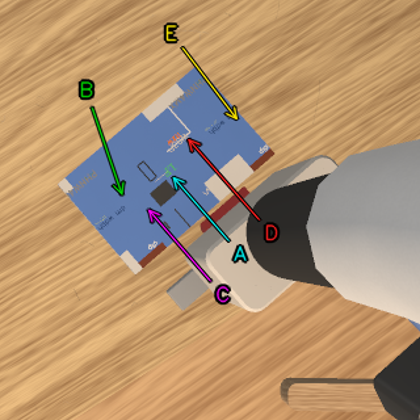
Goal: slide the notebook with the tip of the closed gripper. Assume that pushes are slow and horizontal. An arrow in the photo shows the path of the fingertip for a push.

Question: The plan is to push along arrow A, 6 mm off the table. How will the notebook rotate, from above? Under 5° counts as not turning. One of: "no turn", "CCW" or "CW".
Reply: no turn
